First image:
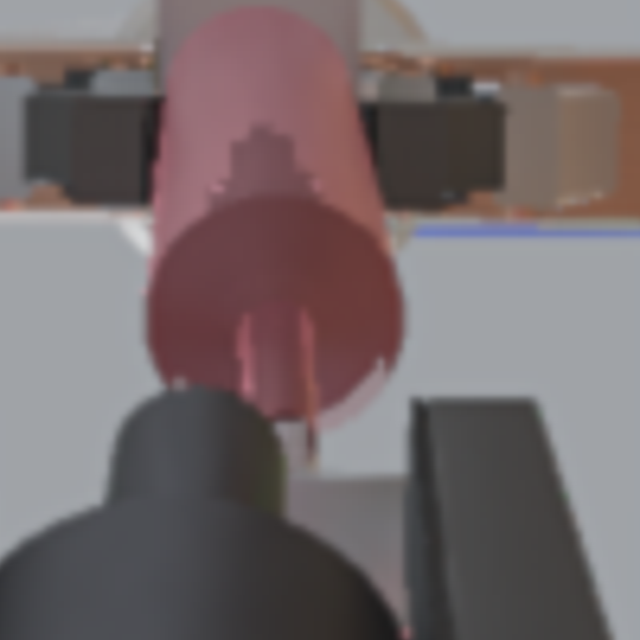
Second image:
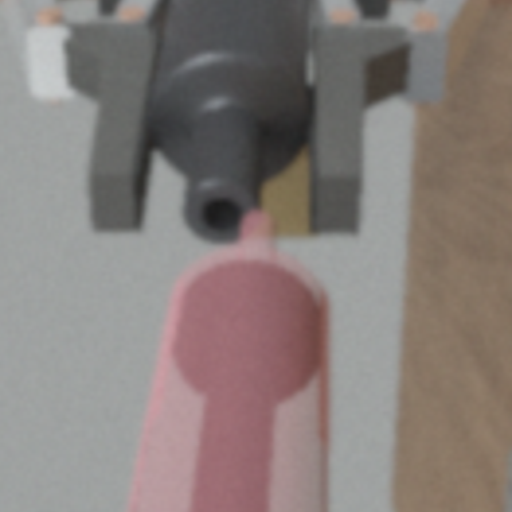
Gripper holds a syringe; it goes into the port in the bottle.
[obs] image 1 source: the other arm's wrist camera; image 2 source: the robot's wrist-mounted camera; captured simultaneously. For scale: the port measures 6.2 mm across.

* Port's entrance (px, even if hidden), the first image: (198, 460)
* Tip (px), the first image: (284, 444)
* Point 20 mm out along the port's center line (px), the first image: (209, 323)
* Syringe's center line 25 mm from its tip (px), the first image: (274, 317)
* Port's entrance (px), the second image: (221, 214)
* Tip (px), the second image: (260, 224)
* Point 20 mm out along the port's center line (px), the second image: (215, 300)
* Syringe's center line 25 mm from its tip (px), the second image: (249, 319)
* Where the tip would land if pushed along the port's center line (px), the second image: (260, 213)
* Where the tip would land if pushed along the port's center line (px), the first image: (284, 465)

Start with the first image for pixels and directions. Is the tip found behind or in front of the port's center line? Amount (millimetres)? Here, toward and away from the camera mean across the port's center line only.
0.1 mm behind

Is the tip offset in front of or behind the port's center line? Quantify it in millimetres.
0.1 mm behind

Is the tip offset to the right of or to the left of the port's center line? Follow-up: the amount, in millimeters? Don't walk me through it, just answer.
5.6 mm right

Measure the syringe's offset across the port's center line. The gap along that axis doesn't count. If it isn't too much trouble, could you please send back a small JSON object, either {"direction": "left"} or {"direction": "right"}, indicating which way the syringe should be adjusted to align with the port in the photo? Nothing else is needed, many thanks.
{"direction": "left"}

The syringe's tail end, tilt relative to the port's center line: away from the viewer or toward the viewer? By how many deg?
7 degrees away

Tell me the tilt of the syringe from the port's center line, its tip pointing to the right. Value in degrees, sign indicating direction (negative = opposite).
2

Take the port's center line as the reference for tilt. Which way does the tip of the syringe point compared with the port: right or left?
Right

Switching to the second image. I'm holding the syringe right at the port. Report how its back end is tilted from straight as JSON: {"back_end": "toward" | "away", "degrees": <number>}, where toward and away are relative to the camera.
{"back_end": "toward", "degrees": 7}
